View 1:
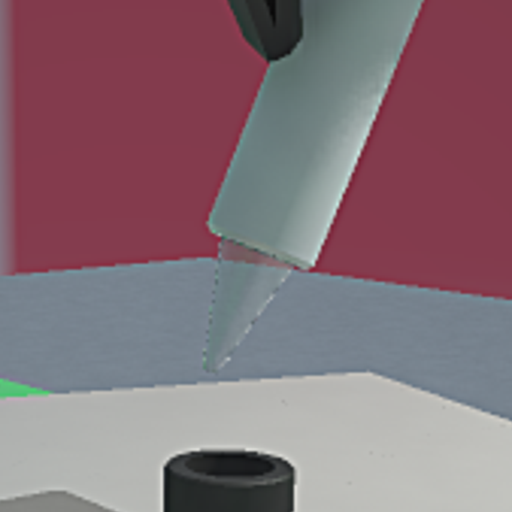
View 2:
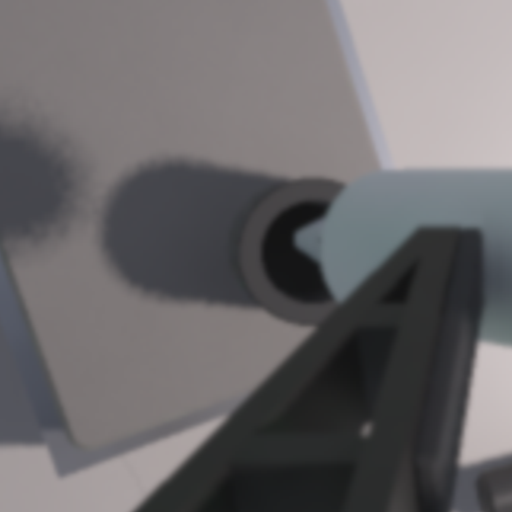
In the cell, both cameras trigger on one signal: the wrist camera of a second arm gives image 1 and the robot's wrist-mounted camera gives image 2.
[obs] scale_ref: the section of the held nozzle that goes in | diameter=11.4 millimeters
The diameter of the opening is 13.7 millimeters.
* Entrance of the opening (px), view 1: [229, 465]
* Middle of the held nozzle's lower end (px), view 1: [209, 370]
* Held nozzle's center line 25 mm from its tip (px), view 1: [275, 207]
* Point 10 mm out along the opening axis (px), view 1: [232, 399]
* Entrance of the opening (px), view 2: [314, 251]
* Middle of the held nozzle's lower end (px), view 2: [303, 239]
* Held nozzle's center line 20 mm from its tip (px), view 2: [393, 246]
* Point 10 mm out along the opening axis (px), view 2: [324, 254]
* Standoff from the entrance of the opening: 14.0 mm
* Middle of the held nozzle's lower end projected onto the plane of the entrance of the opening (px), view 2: [291, 236]
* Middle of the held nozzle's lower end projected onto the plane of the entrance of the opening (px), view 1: [206, 463]

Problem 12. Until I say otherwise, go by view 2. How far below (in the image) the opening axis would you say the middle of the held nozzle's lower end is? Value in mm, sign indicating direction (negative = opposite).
-2.1

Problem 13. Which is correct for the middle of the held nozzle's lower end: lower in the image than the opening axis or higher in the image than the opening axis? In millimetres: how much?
2.1 mm higher

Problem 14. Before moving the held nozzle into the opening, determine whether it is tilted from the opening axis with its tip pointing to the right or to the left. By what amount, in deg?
21° left

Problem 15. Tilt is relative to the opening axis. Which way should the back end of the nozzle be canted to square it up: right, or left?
It should be canted left.
